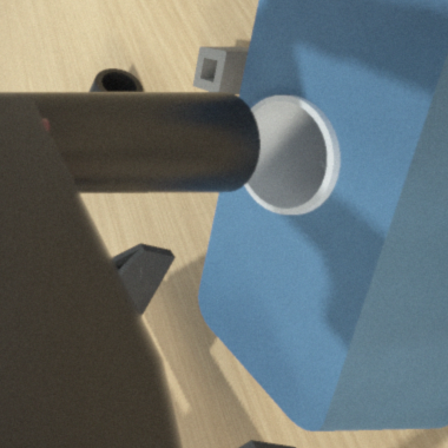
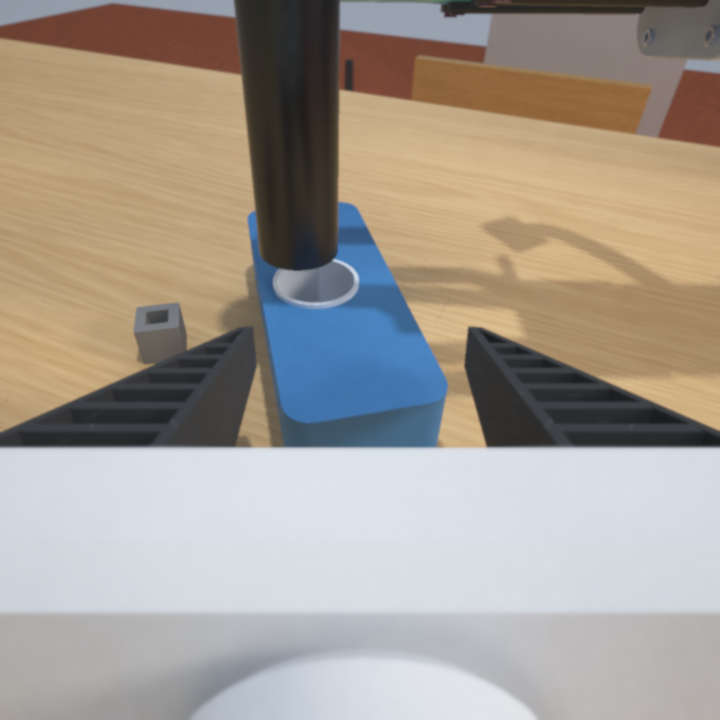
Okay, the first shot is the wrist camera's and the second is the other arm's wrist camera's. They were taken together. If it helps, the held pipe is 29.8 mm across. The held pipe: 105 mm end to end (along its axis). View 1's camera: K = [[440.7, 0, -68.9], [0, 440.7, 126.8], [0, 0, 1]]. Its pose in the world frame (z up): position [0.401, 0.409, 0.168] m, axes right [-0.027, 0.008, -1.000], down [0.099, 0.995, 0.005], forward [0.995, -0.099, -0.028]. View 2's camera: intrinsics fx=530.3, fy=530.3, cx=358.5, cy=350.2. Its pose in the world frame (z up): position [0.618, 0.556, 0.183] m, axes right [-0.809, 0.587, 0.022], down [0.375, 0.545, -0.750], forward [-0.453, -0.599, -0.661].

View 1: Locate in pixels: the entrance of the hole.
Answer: x=278, y=154
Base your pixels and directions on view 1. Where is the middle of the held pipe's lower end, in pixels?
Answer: x=221, y=142
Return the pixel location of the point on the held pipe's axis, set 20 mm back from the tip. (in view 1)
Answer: x=155, y=142
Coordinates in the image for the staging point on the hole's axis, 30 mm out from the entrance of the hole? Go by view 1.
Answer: x=175, y=155
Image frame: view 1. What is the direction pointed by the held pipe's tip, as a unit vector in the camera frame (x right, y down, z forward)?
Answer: [1.00, 0.00, 0.04]
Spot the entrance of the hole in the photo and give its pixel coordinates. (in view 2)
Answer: x=316, y=279
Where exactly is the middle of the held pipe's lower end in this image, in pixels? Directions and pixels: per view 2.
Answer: x=299, y=249
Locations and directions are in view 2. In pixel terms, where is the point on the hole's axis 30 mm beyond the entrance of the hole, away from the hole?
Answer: x=313, y=209
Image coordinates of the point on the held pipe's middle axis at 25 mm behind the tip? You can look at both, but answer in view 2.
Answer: x=296, y=186
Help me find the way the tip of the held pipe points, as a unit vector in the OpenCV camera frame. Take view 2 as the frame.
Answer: [-0.03, 0.76, 0.65]
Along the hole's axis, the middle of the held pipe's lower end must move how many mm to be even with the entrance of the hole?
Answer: 13 mm
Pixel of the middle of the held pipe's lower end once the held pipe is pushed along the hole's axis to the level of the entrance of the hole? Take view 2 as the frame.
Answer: x=300, y=278
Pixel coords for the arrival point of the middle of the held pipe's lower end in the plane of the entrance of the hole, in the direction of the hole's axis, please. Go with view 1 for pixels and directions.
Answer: x=264, y=141
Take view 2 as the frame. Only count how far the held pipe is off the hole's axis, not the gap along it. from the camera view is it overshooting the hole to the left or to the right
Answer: to the left
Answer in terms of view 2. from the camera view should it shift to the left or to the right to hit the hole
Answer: to the right
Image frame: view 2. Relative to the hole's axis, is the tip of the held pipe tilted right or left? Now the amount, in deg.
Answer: 0.6° left
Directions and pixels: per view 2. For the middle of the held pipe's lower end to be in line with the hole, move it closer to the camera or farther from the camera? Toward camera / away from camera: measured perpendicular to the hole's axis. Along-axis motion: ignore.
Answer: Closer
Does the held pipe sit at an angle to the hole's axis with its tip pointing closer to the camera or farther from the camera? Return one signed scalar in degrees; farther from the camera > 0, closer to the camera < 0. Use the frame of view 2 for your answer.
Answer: -0.5
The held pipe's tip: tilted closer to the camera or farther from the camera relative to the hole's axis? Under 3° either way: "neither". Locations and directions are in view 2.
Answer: neither
